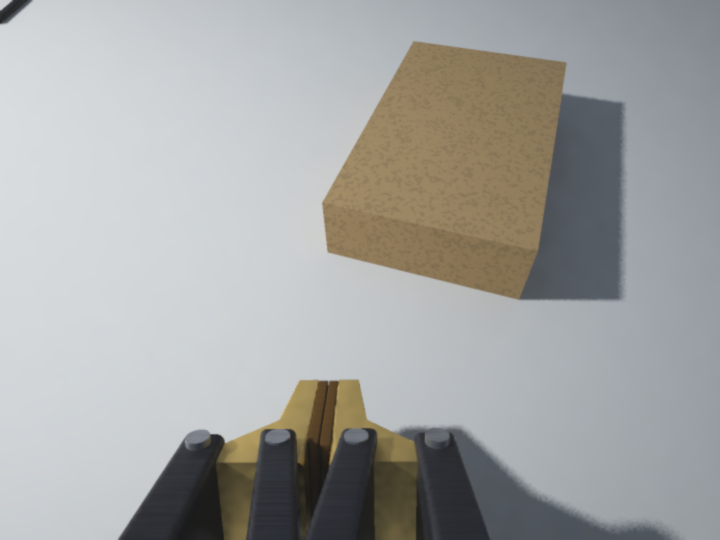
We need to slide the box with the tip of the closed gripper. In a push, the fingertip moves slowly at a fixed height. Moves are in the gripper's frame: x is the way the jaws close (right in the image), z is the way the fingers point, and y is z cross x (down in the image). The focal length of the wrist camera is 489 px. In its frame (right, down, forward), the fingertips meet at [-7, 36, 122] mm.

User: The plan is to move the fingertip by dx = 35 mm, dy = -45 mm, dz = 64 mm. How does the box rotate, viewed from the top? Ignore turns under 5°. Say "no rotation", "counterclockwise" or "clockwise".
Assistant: no rotation

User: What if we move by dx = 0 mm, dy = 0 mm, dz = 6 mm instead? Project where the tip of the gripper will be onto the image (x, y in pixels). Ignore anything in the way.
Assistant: [331, 401]
